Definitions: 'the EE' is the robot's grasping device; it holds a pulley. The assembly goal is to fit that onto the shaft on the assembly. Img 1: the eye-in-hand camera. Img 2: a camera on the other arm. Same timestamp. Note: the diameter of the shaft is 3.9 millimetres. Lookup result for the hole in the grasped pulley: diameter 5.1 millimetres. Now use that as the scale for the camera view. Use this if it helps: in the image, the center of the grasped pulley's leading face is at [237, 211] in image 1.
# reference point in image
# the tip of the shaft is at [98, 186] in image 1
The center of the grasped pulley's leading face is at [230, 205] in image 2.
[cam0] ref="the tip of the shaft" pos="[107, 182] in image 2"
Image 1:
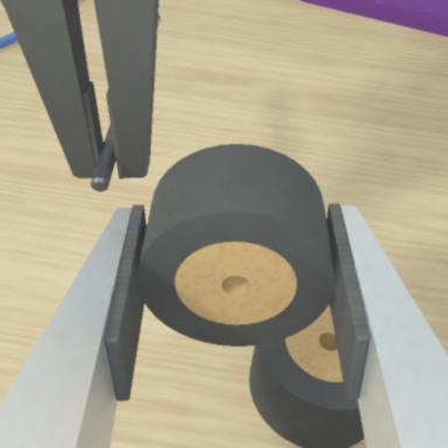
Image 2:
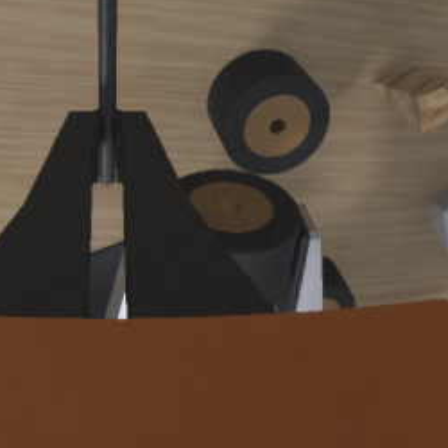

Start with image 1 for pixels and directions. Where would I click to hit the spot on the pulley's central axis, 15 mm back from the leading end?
[236, 266]
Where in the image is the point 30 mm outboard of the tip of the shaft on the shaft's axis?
[65, 295]
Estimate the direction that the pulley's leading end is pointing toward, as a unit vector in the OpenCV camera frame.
[0.02, -0.59, 0.81]
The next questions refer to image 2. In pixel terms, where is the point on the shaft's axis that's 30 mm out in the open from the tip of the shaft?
[107, 280]
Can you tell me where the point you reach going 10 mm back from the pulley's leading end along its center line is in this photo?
[225, 238]
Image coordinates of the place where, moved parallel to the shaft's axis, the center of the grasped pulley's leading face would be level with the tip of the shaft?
[233, 179]
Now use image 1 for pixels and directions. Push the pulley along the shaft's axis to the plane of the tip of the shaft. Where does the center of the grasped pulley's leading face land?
[237, 188]
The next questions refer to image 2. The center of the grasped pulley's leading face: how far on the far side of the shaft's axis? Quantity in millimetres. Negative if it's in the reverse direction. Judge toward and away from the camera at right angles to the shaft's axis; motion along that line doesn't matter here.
4
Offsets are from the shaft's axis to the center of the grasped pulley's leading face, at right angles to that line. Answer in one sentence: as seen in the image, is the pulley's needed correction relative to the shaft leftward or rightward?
Its needed correction is leftward.
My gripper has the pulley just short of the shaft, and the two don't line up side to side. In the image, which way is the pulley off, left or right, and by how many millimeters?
Right, 29 mm
